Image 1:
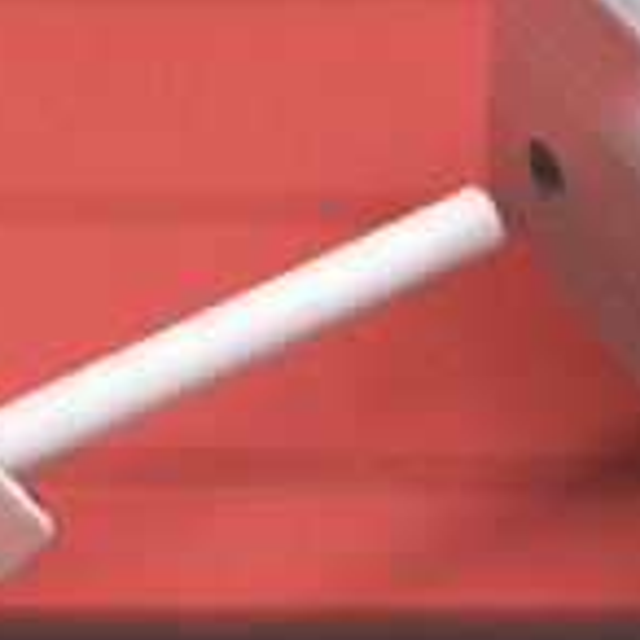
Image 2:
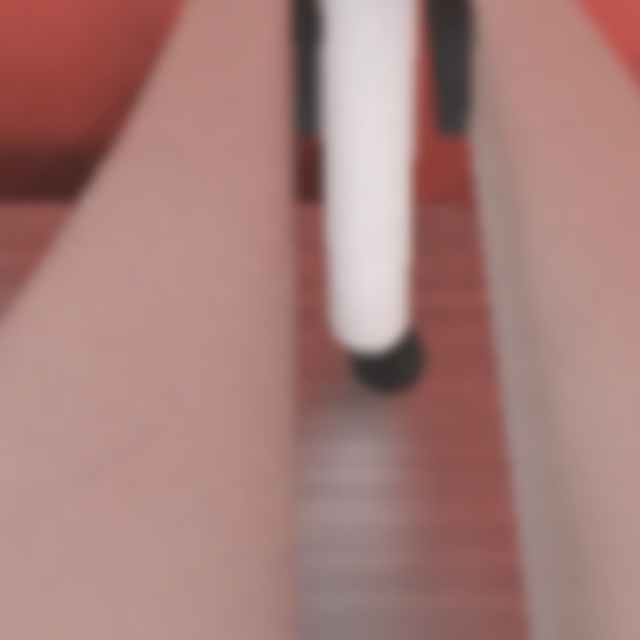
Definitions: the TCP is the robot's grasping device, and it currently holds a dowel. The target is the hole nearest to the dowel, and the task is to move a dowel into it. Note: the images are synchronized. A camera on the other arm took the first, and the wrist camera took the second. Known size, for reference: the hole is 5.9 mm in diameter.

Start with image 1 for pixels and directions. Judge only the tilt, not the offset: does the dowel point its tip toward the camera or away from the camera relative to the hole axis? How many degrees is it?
away, 1 degree
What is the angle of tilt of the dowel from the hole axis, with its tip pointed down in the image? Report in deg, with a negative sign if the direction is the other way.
-1
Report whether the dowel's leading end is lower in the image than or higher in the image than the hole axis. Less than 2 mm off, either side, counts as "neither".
neither
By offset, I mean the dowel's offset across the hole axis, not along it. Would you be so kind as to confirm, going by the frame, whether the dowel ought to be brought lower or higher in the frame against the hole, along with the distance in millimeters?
Higher, 1.4 mm
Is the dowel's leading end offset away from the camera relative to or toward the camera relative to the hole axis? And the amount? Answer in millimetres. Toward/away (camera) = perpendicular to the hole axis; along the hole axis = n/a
toward, 1.0 mm
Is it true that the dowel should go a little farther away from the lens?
Yes
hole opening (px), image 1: (546, 171)
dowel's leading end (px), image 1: (484, 217)
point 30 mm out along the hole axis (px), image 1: (240, 305)
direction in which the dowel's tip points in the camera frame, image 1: [0.88, -0.38, 0.29]
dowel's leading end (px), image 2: (368, 313)
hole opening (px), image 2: (387, 356)
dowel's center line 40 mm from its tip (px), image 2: (368, 17)
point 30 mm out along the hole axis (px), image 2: (407, 162)
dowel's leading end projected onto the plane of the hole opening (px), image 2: (364, 356)
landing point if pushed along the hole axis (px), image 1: (557, 184)
